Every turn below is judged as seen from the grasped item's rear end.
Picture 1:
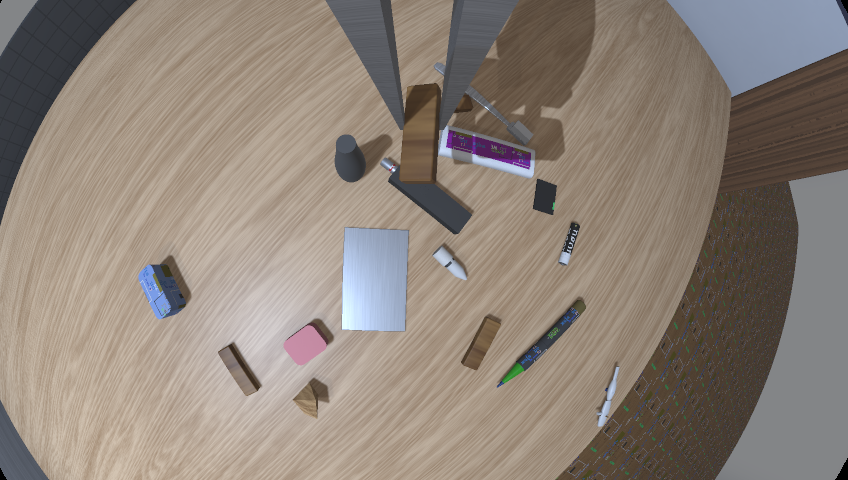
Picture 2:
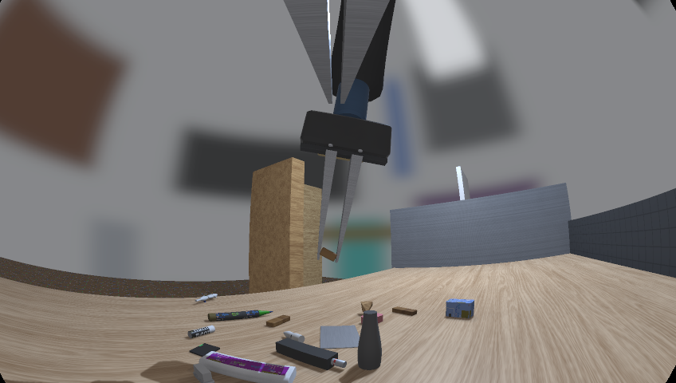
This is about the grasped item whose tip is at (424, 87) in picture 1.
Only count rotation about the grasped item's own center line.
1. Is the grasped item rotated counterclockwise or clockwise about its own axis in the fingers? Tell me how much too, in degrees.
18.9° counterclockwise
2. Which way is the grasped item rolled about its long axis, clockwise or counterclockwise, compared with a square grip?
Counterclockwise
